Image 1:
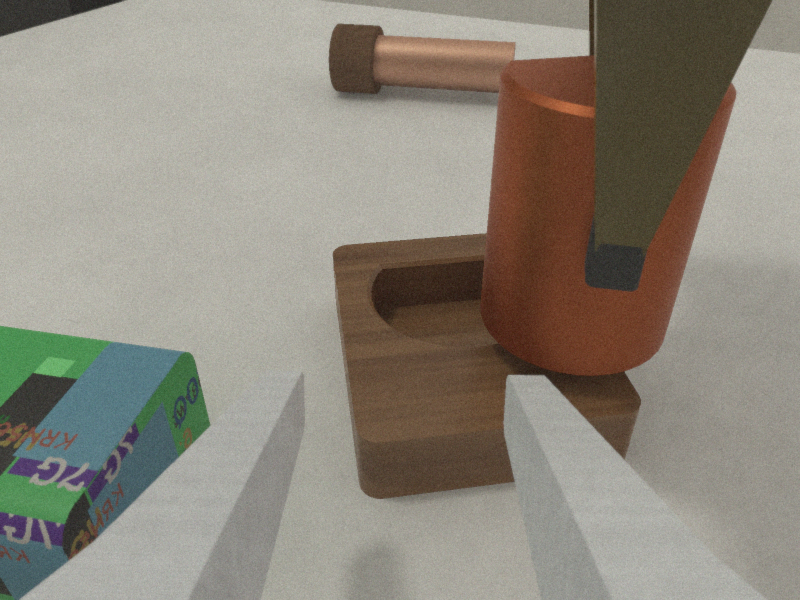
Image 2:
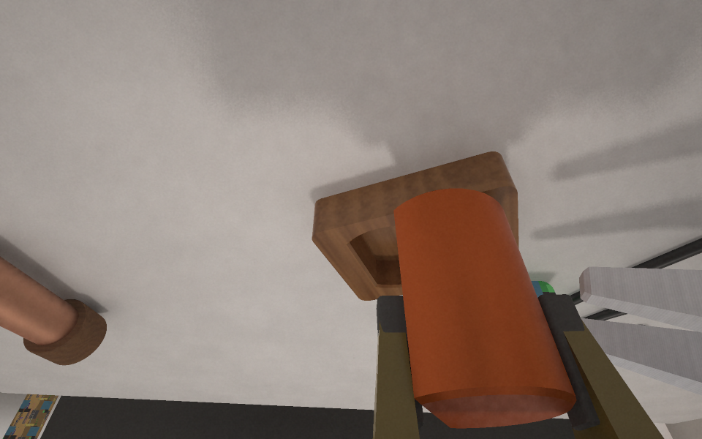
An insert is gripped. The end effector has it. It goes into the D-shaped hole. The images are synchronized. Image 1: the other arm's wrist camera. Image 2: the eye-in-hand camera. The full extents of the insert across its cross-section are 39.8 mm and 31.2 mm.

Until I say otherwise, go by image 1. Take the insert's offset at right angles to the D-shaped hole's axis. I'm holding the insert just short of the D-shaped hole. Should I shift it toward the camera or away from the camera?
I should shift it away from the camera.
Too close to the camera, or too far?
Too close.
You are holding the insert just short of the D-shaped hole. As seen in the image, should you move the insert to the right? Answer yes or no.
No
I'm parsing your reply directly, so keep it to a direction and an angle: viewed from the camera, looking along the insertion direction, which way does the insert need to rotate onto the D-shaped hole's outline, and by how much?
clockwise 2.2°
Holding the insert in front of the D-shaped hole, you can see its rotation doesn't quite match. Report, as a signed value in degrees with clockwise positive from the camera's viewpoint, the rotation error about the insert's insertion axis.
-2.2 degrees
